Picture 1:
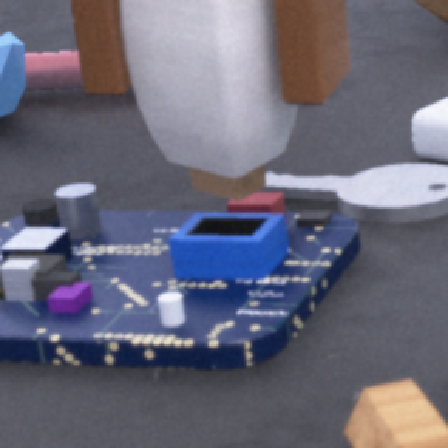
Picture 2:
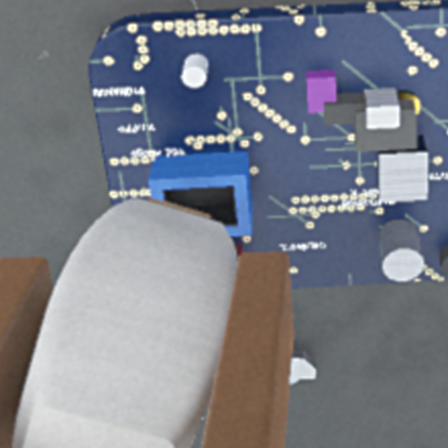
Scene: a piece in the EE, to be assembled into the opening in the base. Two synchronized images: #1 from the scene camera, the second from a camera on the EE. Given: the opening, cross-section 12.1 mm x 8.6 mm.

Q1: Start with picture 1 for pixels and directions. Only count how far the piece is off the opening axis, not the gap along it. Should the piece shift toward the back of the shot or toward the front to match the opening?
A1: Toward the back
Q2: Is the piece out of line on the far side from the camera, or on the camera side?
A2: On the camera side, 5.0 mm.
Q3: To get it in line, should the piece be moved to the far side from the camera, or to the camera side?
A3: To the far side from the camera, 5.0 mm.
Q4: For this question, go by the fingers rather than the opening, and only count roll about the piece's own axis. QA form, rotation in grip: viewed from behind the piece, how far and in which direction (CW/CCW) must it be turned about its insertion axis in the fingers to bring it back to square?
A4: 21° CCW
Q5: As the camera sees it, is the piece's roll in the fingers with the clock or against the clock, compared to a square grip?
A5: with the clock
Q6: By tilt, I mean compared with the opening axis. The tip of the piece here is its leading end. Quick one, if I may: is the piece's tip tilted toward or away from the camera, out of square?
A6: Away
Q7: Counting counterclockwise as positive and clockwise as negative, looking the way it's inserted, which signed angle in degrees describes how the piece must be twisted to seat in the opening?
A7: 21°
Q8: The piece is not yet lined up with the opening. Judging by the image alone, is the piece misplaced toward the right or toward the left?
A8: Toward the right
